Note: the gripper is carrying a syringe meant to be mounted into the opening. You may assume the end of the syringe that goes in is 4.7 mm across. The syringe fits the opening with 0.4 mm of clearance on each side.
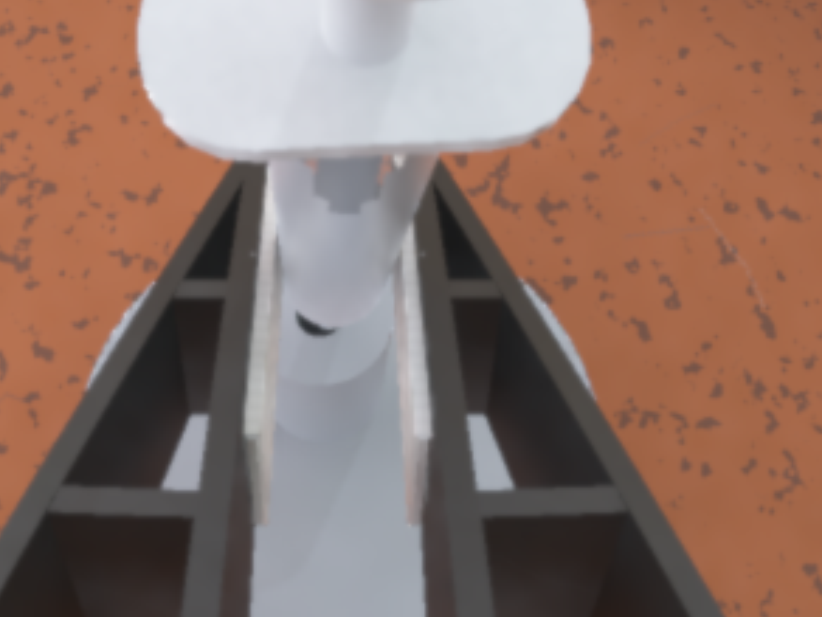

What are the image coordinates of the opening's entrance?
(319, 314)

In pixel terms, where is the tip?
(329, 312)

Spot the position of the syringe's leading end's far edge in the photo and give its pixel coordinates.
(329, 296)

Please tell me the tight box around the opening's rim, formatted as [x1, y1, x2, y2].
[295, 292, 343, 337]

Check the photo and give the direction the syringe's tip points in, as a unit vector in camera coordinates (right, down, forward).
[-0.03, 0.20, 0.98]

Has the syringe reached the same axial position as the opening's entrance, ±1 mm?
Yes

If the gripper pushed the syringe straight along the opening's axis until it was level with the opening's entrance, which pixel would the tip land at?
(329, 314)

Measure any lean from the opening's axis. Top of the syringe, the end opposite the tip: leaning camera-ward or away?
Camera-ward

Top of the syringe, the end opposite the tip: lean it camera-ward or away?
Away

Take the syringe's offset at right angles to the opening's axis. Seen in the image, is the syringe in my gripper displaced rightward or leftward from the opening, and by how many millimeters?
Rightward, 1.2 mm

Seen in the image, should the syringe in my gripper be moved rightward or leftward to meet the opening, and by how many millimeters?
Leftward, 1.2 mm

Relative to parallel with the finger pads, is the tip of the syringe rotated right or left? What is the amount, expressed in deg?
Left, 2°

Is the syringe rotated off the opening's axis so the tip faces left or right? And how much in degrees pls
Left, 1°
